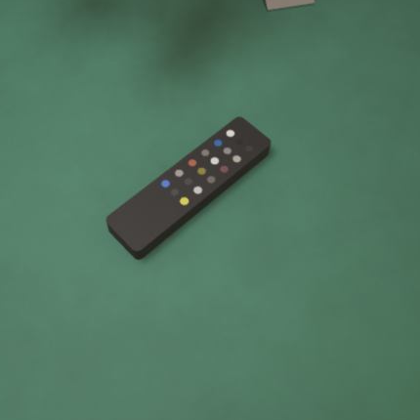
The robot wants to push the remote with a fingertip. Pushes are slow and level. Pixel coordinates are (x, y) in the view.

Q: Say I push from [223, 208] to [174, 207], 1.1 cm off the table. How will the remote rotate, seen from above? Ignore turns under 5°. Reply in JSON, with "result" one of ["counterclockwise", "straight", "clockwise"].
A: {"result": "clockwise"}

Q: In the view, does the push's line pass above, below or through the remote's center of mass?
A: Below it

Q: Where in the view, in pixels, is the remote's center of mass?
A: [191, 184]

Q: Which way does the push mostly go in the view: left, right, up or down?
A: left
